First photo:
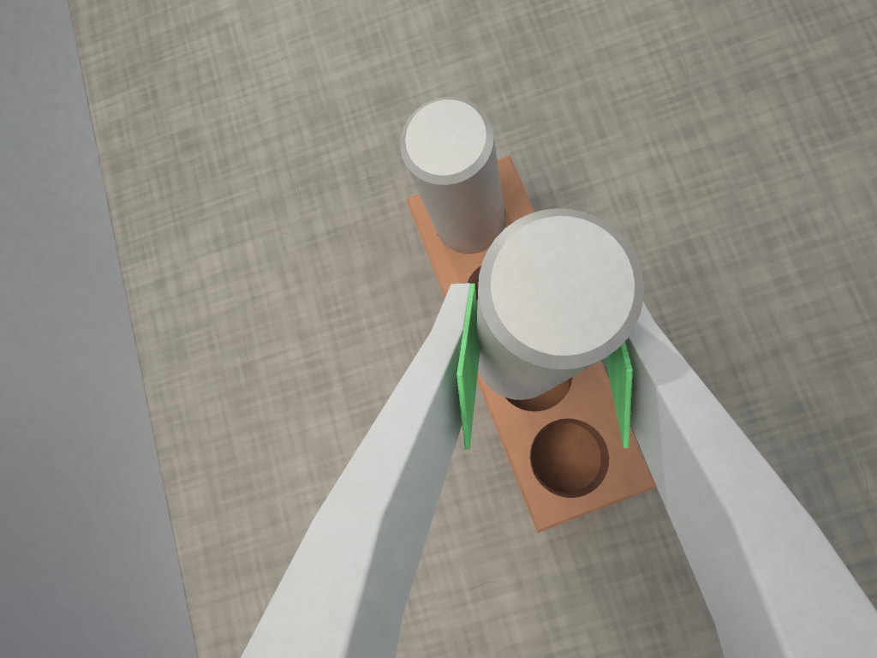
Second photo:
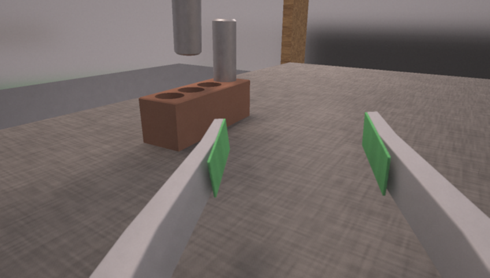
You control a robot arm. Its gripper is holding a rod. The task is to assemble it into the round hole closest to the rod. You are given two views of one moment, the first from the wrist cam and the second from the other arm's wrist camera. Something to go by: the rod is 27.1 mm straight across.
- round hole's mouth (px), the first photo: [534, 373]
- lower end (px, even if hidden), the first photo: [519, 356]
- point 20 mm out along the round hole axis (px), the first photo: [533, 366]
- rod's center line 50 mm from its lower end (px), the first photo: [533, 331]
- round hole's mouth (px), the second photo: [191, 89]
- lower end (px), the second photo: [188, 53]
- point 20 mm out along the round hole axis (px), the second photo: [190, 69]
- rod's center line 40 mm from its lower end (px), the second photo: [186, 10]
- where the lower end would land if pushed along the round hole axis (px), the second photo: [190, 88]
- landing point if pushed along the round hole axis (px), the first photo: [522, 370]
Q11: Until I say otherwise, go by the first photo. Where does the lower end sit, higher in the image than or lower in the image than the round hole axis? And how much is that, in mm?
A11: higher, 1.2 mm
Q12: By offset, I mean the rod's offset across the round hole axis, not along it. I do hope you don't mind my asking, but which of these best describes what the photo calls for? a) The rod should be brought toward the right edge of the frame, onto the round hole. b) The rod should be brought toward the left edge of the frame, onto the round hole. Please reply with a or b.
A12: a
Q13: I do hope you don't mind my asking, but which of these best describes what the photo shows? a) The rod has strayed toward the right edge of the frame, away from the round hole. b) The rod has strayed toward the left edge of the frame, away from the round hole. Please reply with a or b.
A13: b
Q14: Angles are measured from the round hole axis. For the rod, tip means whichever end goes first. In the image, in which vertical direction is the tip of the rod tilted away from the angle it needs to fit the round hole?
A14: Up
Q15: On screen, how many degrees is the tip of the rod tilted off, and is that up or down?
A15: 2°, up
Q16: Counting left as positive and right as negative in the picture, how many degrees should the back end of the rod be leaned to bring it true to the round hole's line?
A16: 6°
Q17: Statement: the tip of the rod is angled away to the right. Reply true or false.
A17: false
